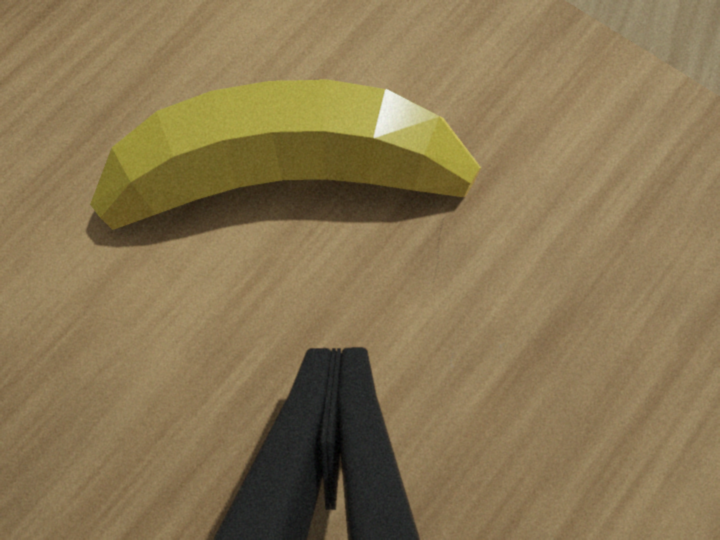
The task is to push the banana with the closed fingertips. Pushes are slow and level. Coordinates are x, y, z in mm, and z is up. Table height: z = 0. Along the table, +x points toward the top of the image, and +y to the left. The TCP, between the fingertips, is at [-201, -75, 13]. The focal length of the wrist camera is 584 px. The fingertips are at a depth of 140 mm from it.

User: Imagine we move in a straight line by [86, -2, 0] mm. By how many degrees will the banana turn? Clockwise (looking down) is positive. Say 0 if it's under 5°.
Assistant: -43

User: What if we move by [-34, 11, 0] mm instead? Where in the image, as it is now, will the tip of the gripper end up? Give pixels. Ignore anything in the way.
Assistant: [289, 529]

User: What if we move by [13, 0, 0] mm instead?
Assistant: [338, 323]

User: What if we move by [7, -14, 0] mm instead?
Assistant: [396, 348]
